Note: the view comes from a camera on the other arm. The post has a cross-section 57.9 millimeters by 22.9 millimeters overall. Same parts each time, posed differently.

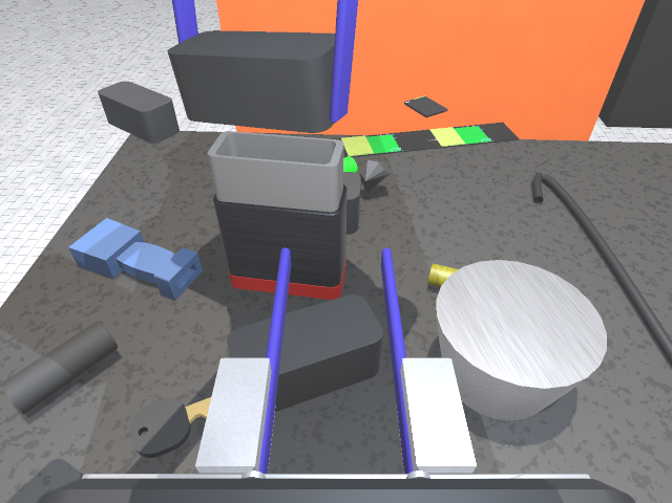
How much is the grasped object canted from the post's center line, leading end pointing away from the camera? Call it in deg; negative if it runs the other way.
-3
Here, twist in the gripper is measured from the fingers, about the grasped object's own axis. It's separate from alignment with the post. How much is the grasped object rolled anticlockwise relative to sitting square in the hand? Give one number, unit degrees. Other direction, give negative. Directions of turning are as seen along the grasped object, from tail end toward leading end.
+9
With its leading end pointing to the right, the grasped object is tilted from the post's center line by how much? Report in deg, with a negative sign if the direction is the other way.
+5
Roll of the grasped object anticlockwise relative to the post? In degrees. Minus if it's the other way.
-12
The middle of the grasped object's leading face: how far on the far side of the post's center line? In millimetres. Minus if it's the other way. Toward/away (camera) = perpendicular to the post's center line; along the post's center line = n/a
-4.1
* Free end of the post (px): (276, 147)

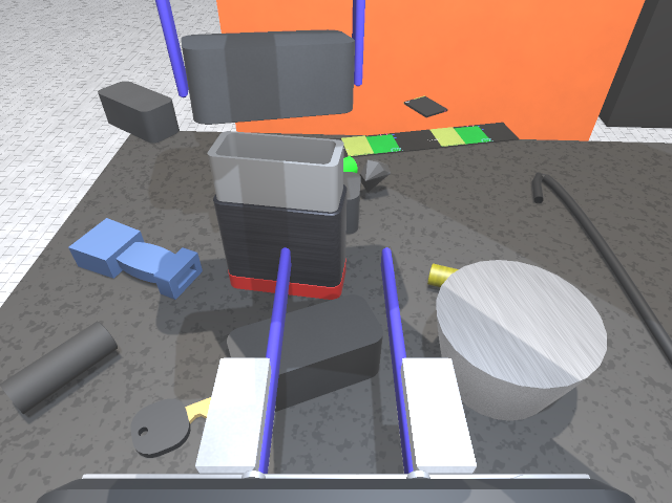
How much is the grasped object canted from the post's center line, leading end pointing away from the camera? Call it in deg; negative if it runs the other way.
-8
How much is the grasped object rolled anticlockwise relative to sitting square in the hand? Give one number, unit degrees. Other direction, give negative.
+8
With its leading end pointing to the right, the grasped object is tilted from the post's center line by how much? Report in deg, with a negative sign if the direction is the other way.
-2
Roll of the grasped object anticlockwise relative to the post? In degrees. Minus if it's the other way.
+25
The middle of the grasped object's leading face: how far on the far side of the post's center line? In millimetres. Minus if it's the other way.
-0.6
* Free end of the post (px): (276, 147)

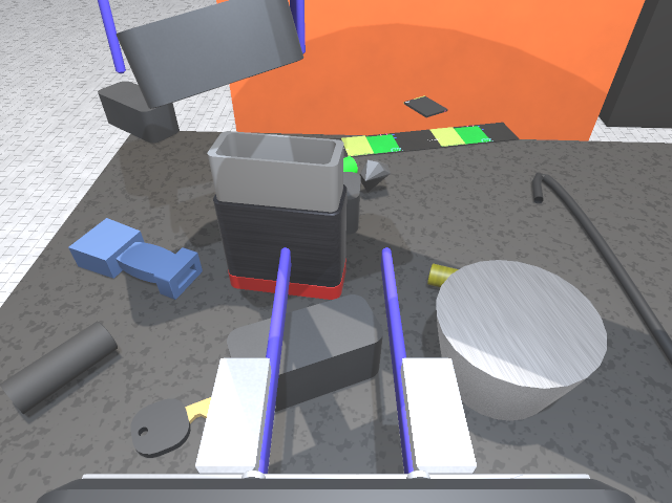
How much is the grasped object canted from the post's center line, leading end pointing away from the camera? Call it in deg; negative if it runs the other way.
-17
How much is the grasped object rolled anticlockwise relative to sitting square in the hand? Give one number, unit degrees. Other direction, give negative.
-2
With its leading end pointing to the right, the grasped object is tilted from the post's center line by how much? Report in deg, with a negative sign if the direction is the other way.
+12
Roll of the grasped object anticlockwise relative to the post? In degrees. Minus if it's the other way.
+33
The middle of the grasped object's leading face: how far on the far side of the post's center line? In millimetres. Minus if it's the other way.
+6.6
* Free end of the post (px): (276, 147)

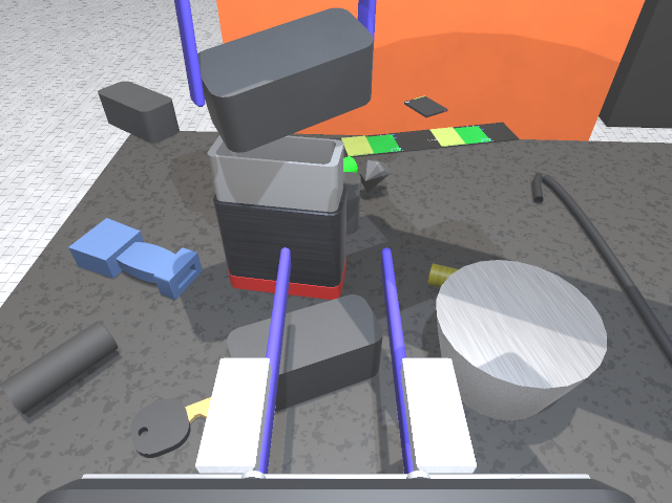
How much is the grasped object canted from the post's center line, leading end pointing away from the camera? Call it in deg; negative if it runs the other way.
+15
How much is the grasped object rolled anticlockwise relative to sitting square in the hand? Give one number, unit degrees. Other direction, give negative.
+2
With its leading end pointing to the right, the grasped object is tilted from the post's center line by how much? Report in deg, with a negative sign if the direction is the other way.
+4
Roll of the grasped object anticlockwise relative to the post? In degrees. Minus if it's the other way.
+37
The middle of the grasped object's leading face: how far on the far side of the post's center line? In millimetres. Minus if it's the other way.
-2.2
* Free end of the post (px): (276, 147)

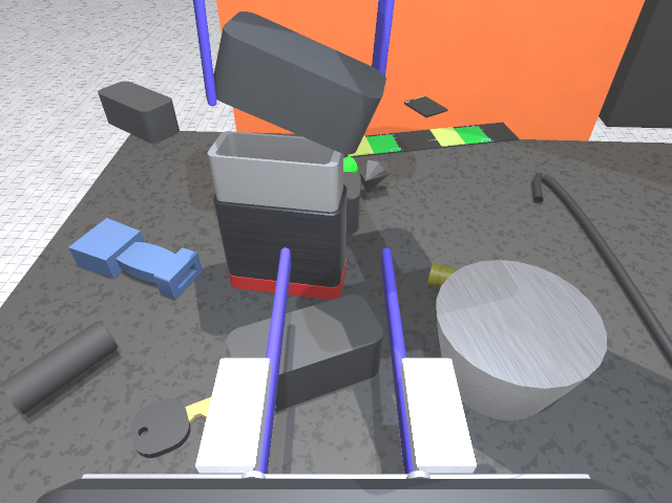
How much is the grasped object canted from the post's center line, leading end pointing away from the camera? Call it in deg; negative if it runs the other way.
+5
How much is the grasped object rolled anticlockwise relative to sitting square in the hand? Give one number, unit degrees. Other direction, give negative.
-28
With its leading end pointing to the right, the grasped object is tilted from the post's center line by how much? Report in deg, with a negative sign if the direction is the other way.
-20
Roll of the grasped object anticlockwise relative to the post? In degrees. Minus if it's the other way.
-1
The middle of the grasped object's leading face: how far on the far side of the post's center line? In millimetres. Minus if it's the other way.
+2.3
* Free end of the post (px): (276, 147)

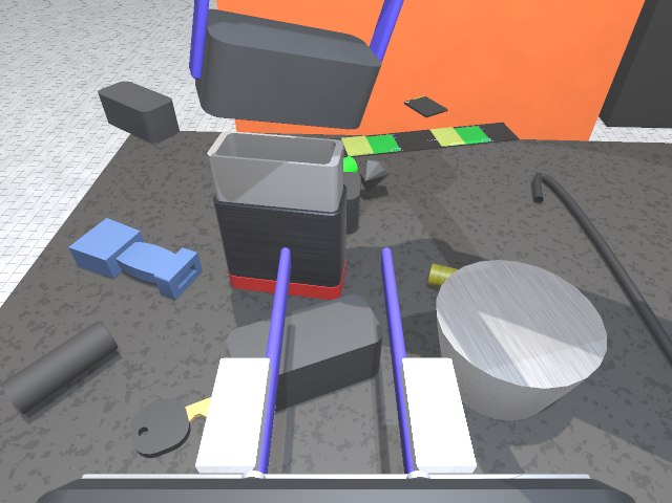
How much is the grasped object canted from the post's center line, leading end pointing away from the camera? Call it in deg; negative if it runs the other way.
+2
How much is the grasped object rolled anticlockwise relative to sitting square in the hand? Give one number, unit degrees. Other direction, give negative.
0
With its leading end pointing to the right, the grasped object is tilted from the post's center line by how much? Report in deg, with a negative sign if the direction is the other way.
-16
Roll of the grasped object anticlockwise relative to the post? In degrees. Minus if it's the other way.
+28
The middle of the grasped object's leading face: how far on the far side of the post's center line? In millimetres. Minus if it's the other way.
-7.4
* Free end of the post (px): (276, 147)

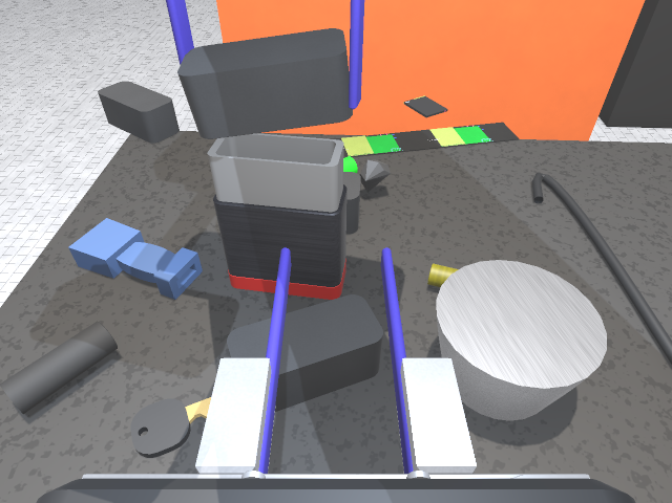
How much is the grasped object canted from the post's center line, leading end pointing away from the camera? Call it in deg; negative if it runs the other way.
+1
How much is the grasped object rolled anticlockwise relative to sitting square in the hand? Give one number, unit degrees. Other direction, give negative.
+18
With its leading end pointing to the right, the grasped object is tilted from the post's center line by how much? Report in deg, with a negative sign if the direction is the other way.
+7
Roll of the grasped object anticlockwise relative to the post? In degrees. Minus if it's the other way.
+12
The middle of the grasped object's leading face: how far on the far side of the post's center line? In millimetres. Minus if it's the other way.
+2.2
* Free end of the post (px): (276, 147)

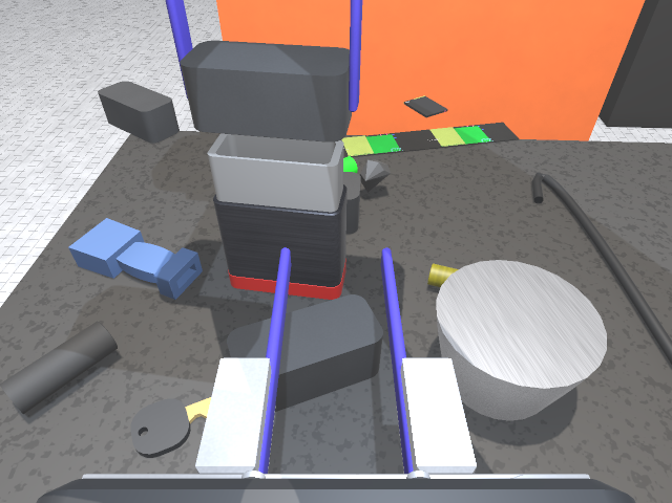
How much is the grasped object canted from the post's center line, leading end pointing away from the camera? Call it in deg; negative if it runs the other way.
0
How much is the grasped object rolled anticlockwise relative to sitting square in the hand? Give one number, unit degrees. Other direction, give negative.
0
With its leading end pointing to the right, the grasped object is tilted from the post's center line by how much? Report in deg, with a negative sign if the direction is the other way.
0
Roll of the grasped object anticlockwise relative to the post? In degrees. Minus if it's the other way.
0
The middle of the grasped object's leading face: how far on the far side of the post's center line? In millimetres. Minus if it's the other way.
0.0
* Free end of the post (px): (276, 147)
